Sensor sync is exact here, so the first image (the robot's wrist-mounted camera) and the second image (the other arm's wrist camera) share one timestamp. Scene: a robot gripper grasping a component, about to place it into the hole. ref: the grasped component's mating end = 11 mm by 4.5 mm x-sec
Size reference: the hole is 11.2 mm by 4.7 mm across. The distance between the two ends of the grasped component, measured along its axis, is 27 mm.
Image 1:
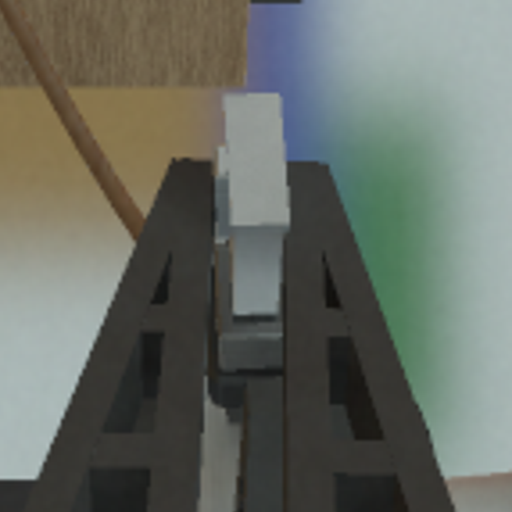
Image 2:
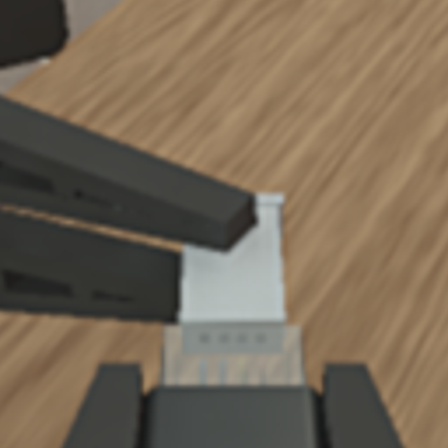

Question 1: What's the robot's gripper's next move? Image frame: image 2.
It's lined up and straight, so guide it straight in.

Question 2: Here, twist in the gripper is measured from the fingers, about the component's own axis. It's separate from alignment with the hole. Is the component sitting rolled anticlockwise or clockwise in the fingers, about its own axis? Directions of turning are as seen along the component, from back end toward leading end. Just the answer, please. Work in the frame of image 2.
anticlockwise
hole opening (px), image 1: (251, 272)
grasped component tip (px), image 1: (252, 264)
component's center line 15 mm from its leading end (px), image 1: (254, 211)
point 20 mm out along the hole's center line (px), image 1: (254, 201)
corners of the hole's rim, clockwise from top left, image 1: (226, 225), (269, 223), (277, 322), (232, 324)
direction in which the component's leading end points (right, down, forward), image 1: [0.00, 0.42, 0.91]
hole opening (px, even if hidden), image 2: (232, 353)
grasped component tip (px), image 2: (232, 339)
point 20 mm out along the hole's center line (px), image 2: (232, 254)
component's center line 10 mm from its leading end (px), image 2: (232, 288)
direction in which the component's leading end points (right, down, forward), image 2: [0.00, 0.58, -0.82]
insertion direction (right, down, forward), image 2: [0.00, 0.58, -0.82]
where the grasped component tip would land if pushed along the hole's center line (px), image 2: (232, 353)
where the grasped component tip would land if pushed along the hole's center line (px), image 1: (251, 272)
